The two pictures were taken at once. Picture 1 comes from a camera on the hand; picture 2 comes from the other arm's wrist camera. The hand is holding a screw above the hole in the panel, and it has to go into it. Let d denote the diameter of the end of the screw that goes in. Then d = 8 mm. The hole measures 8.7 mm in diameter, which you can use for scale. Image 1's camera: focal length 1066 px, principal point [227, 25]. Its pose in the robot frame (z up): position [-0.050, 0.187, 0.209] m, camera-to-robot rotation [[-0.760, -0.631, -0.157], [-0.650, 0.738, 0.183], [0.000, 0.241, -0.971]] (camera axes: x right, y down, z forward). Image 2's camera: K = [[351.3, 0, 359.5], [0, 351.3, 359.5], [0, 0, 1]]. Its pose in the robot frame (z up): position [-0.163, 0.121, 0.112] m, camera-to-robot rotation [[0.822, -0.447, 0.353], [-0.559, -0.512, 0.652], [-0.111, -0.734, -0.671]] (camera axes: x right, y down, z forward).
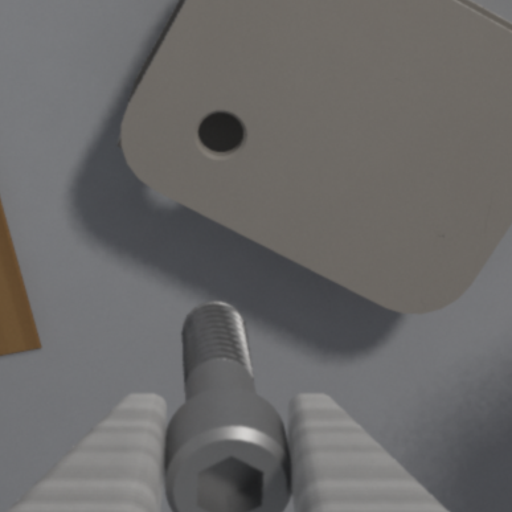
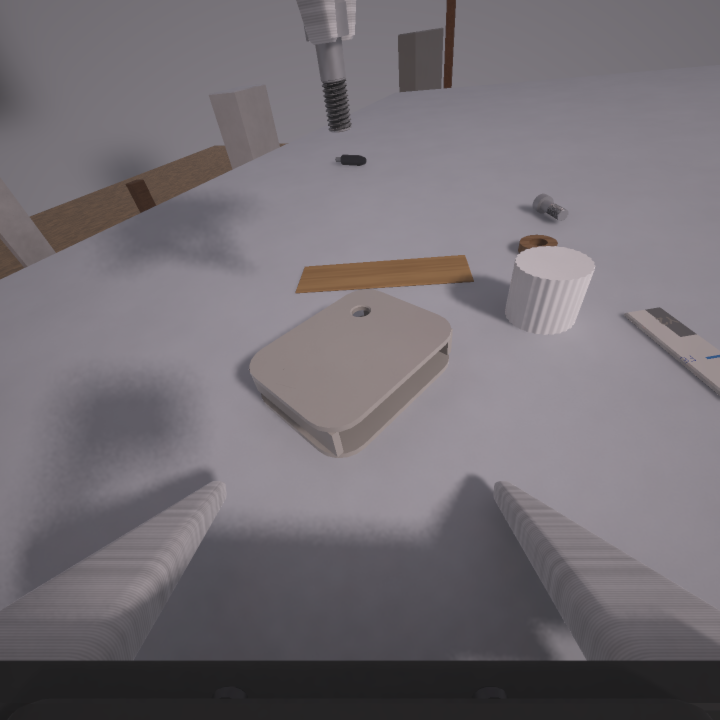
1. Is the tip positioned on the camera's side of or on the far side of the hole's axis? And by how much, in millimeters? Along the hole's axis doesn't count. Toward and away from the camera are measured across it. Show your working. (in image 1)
Image 1: tip at [213, 328], hole at [220, 135]
Image 2: tip at [340, 129], hole at [360, 310]
Let g be the gap along the axis, d the offset away from image 1's camera, and s the offset to the right in image 1
s ≈ -0.4 mm
In image 1 it looks 23.5 mm out along the axis: 0.34 g + 0.94 d = 23.5
In image 2 it looks 60.0 mm out along the axis: 0.83 g + 0.2 d - 0.53 s = 60.0
Solving: g = 72.3 mm, d = -1.2 mm
=> Camera's side, 1.2 mm
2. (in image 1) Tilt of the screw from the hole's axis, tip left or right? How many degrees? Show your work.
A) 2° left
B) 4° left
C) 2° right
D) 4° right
Tip at [213, 328]
20 mm back along its center line: [223, 426]
If it were straight, that would be at [211, 428]
The difference has a component of 12.3 px right
At about 9.62 px/mm, that's 12.3 / 9.62 = 1.3 mm
Its rear end leans asin(1.3 / 20) = 4° that way, so its tip points left
=> B
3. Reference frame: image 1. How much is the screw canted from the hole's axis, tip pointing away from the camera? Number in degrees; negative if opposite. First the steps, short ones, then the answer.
Tip at [213, 328]
20 mm back along its center line: [223, 426]
If it were straight, that would be at [211, 428]
The difference has a component of 1.5 px towards the camera
At about 8.47 px/mm, that's 1.5 / 8.47 = 0.2 mm
Its rear end leans asin(0.2 / 20) = 1° that way, so its tip points away from the camera
=> 1
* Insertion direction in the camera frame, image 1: [0.00, -0.24, 0.97]
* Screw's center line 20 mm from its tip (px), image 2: [329, 49]
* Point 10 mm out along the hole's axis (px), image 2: [358, 292]
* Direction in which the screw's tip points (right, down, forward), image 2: [0.12, 0.69, 0.72]
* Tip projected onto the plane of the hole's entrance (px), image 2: [363, 310]
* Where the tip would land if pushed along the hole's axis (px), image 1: [218, 129]
